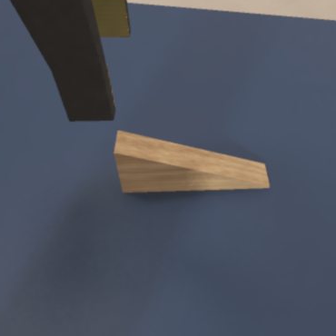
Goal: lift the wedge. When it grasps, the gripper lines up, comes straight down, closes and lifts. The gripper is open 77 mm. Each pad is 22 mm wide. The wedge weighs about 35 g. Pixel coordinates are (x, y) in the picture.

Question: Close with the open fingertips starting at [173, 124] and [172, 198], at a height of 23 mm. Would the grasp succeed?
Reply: Yes
